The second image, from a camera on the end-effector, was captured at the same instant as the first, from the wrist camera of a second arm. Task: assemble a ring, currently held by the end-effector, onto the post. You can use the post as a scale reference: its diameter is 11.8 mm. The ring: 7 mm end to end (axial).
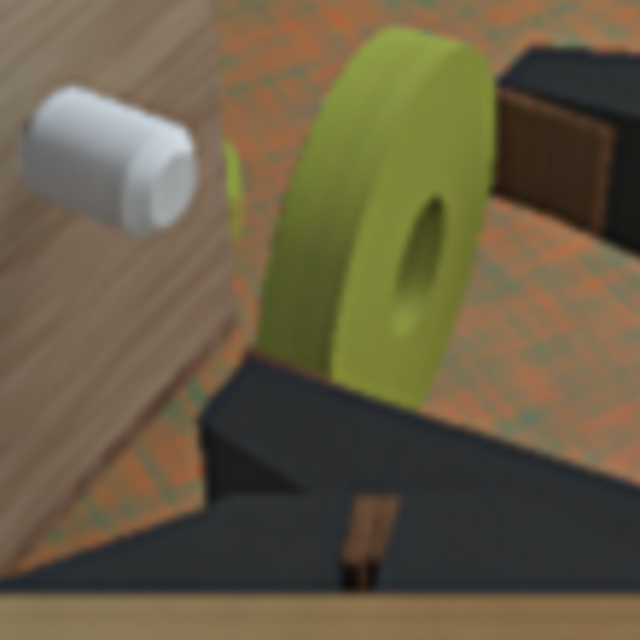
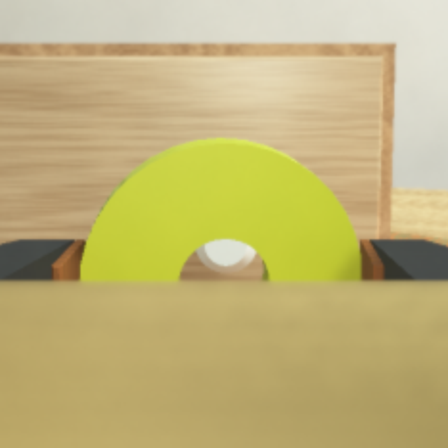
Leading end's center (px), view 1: [349, 246]
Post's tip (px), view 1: [173, 188]
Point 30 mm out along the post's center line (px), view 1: [439, 292]
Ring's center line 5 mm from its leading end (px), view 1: [397, 259]
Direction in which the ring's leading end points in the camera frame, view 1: [-0.94, -0.27, 0.23]
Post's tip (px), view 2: [225, 245]
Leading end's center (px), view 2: [220, 270]
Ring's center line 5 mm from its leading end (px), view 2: [223, 279]
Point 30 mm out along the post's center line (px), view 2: [216, 298]
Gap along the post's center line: 20 mm
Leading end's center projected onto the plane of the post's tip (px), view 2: [226, 238]
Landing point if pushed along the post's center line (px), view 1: [173, 178]
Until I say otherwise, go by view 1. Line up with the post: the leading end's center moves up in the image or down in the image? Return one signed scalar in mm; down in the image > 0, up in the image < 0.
1
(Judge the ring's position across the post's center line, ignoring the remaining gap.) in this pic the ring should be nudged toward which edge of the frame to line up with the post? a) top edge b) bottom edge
b
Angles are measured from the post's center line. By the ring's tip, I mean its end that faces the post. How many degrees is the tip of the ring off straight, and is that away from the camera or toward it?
5°, toward the camera
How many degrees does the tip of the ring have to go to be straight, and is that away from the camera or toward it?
5°, away from the camera
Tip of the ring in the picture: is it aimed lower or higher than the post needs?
lower
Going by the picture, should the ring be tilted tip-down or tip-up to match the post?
tip-up
